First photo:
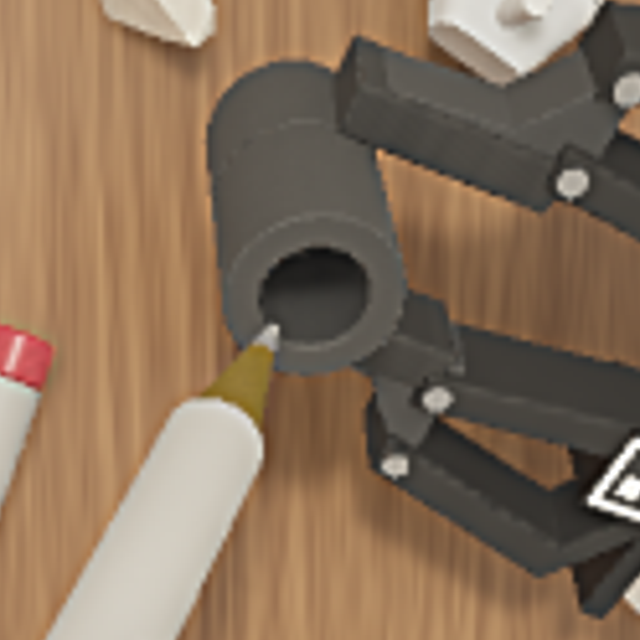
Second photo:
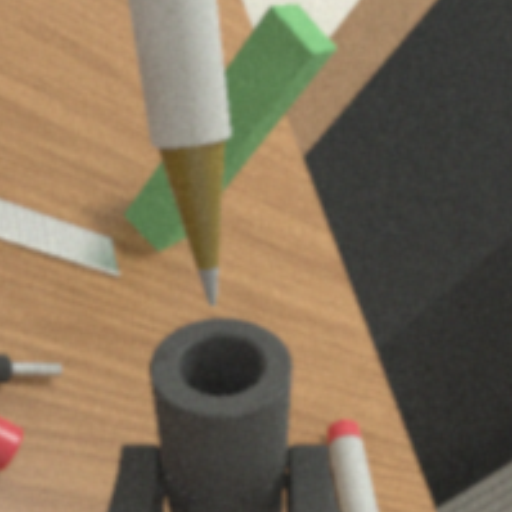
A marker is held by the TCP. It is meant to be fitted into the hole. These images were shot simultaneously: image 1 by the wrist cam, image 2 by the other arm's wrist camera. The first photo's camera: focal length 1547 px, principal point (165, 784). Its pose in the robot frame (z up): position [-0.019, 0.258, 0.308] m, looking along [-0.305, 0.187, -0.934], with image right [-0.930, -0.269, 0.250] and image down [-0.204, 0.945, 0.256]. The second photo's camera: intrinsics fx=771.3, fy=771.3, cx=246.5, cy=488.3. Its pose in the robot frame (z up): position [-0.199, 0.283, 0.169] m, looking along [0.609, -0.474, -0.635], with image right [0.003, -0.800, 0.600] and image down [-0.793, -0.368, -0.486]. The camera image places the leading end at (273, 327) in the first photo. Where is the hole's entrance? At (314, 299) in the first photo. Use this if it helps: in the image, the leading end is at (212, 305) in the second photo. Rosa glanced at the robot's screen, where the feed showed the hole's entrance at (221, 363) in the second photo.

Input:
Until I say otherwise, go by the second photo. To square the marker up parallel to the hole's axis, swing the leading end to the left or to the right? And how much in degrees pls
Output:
left, 5 degrees
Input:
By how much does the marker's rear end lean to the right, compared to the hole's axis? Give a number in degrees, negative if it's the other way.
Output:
-5
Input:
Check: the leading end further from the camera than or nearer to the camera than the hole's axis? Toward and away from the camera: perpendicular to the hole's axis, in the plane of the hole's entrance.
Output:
further
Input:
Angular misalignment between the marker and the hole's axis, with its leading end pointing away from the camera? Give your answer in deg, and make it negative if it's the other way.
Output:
-20
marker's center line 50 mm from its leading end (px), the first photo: (159, 548)
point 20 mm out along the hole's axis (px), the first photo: (329, 383)
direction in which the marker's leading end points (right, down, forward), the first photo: [0.32, -0.71, 0.62]
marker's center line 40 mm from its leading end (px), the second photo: (179, 55)
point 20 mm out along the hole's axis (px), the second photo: (217, 274)
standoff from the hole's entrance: 8.2 mm
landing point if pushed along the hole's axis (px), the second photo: (214, 339)
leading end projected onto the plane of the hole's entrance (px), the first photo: (269, 294)
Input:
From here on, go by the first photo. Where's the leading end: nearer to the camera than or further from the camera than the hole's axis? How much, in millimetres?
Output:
nearer, 2.3 mm
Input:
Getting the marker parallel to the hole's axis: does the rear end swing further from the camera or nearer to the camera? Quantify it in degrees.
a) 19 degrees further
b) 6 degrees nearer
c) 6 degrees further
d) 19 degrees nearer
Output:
c
